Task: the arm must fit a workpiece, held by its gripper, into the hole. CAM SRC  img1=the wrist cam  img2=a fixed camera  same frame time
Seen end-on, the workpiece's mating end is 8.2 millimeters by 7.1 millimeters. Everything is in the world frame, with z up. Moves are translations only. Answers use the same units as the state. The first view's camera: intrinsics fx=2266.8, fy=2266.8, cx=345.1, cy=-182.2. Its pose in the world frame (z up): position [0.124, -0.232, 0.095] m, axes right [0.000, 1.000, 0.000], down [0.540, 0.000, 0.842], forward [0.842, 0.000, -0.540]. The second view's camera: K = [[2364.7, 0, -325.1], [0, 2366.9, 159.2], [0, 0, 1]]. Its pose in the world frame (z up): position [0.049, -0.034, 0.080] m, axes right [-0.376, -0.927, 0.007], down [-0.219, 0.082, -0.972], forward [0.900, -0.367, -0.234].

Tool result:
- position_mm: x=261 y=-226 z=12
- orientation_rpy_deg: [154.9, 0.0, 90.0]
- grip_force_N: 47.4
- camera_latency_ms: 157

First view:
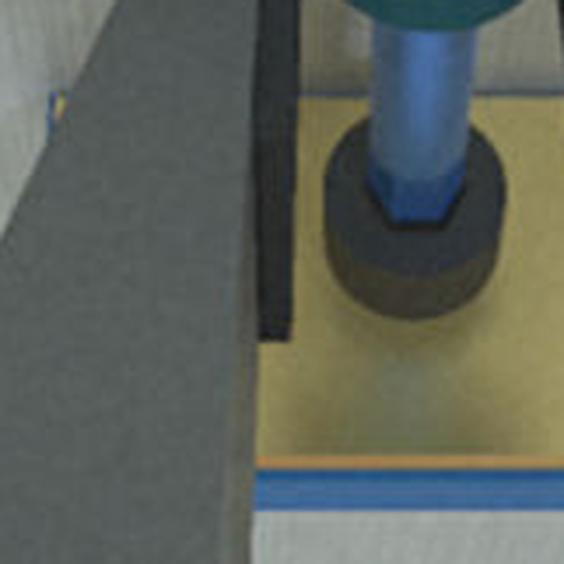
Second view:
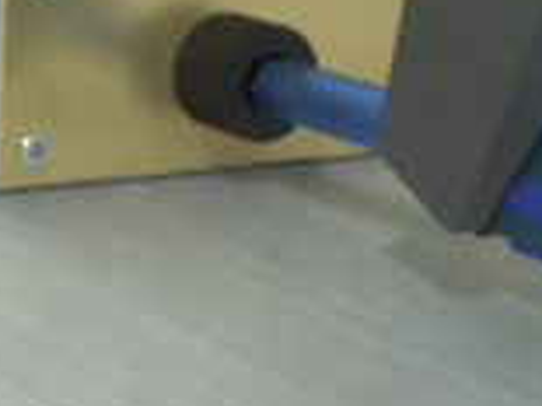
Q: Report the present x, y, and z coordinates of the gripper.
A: x=261 y=-226 z=12

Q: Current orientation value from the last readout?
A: [154.9, 0.0, 90.0]

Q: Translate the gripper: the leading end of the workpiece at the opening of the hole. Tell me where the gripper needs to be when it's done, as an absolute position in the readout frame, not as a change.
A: x=262 y=-226 z=12

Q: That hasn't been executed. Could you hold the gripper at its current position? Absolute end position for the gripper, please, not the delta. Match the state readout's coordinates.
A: x=261 y=-226 z=12
